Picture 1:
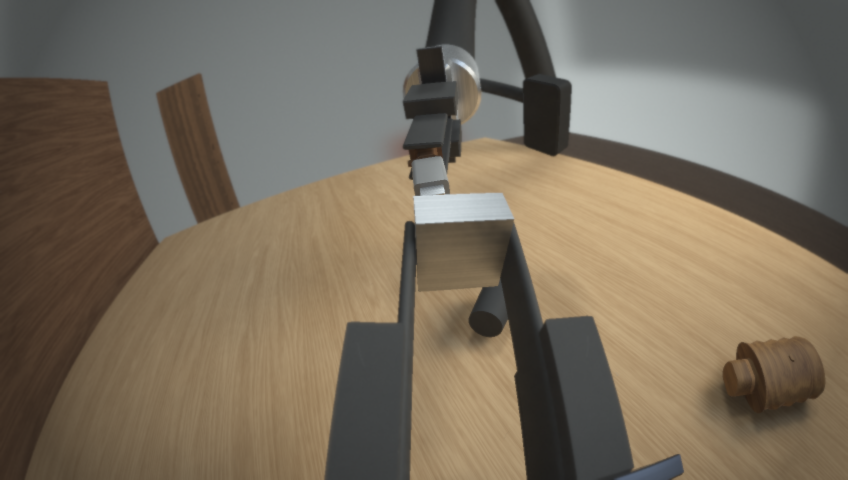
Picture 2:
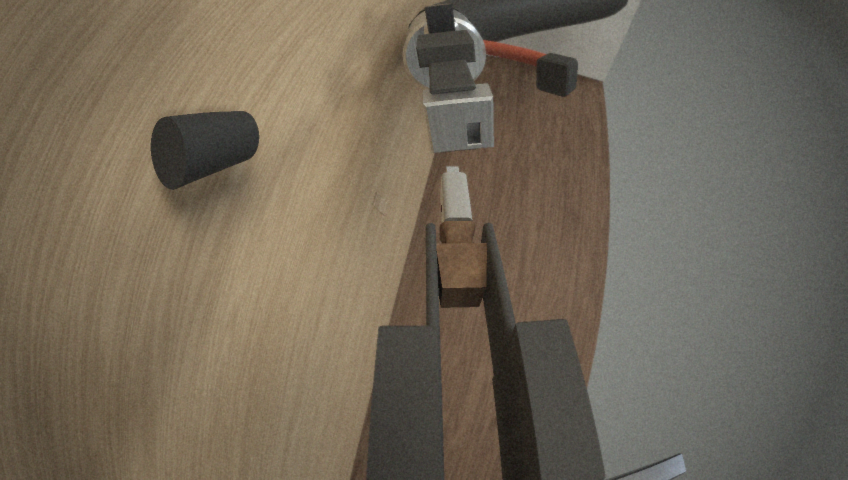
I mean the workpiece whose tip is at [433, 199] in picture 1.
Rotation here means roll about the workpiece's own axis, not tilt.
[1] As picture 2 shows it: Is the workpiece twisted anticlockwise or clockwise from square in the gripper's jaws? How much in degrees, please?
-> 0.0 degrees
